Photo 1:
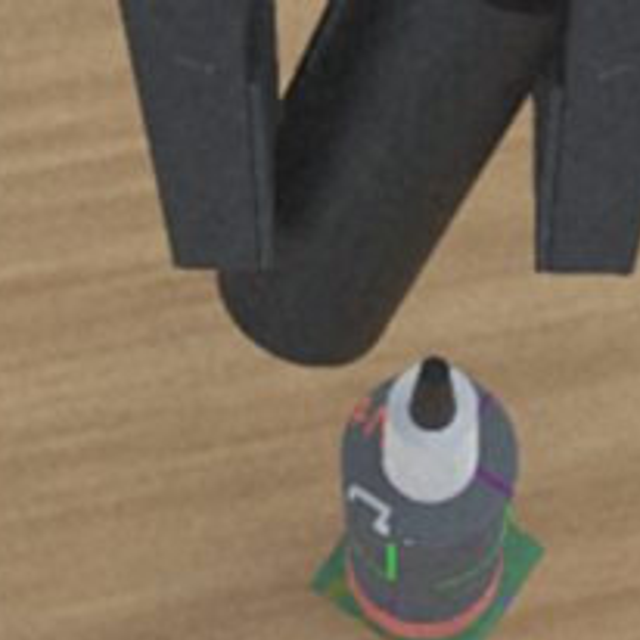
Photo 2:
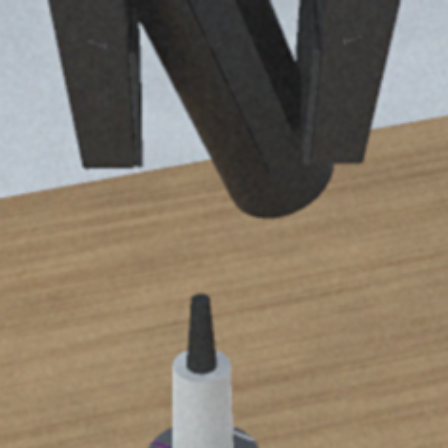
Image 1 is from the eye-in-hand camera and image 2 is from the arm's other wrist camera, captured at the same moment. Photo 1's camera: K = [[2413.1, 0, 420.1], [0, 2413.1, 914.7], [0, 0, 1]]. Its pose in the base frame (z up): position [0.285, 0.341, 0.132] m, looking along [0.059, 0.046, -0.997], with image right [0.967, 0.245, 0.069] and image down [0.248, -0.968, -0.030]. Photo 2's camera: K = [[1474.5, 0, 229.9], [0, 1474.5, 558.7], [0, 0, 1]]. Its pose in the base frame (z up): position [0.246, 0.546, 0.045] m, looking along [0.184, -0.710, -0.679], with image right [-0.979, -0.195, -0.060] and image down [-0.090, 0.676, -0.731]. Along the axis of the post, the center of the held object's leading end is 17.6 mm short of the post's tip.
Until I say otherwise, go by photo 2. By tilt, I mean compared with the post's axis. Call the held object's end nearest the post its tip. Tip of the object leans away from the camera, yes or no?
Yes
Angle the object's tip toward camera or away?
toward
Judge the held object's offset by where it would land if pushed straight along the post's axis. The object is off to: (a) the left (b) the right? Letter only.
b
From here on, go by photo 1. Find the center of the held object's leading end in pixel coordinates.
[302, 291]
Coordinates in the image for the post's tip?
[434, 371]
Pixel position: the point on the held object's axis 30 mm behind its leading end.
[453, 14]
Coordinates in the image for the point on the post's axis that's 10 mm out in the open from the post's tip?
[436, 332]
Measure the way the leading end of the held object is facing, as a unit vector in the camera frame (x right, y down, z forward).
[-0.35, 0.34, 0.87]
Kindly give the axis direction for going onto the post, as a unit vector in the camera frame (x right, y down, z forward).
[-0.01, 0.07, 1.00]
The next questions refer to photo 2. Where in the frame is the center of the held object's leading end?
[281, 175]
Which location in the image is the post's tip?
[200, 299]
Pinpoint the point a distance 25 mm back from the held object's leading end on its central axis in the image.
[210, 20]
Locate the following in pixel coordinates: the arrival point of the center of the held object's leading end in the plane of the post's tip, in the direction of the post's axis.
[278, 299]
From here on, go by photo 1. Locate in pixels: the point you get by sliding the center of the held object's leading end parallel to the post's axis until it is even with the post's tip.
[310, 364]
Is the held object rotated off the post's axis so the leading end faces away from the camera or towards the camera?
Towards
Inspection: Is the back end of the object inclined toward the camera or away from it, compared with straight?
The back end is inclined 17° away from the camera.
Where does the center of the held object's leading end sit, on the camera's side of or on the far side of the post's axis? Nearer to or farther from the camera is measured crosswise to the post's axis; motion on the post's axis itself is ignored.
Far side
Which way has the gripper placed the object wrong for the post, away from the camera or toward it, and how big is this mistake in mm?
Away from the camera, 0.8 mm.
